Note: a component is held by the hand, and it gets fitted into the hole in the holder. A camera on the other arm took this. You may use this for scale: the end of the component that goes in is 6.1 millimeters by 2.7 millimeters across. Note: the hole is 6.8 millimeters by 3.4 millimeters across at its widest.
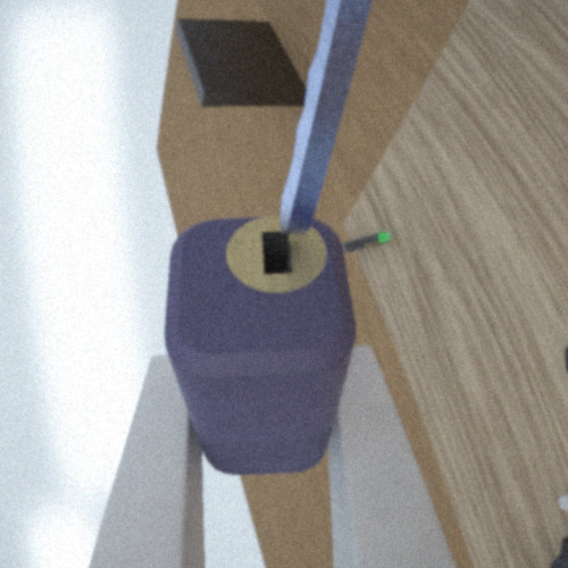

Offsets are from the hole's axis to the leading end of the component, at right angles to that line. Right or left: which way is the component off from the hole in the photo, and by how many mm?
Right, 2 mm

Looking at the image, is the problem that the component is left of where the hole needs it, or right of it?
It's right of it.

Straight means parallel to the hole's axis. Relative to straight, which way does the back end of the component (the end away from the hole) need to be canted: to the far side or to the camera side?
Camera side

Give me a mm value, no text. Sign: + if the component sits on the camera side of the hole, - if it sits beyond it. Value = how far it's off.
-2

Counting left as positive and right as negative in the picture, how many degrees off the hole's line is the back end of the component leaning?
-9.2°

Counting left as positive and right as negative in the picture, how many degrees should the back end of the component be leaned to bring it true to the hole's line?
9.2°
